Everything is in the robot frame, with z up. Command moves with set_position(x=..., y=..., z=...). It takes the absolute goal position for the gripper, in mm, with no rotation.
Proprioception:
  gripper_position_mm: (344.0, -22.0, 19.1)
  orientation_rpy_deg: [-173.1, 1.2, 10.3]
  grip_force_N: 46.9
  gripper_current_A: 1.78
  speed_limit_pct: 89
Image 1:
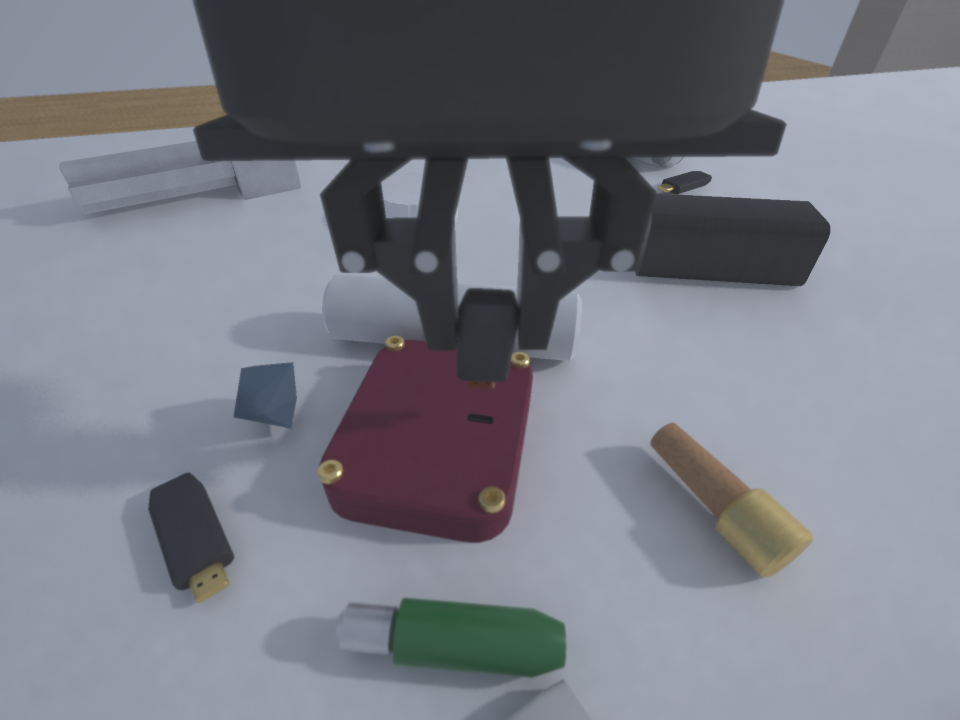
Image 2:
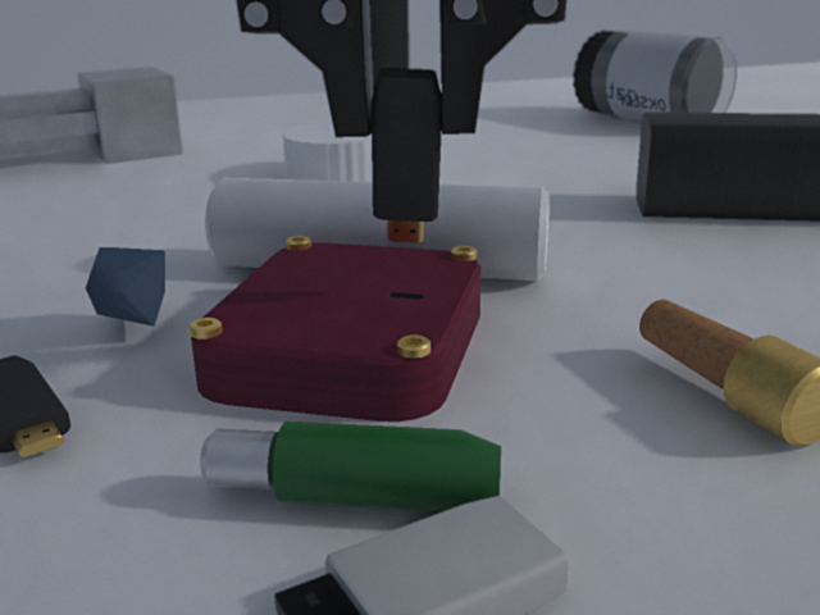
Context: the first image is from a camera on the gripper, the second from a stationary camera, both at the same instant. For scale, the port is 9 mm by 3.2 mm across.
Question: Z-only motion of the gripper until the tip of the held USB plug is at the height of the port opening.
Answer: set_position(x=344.0, y=-22.0, z=5.8)
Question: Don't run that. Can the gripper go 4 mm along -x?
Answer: set_position(x=340.0, y=-22.0, z=19.1)
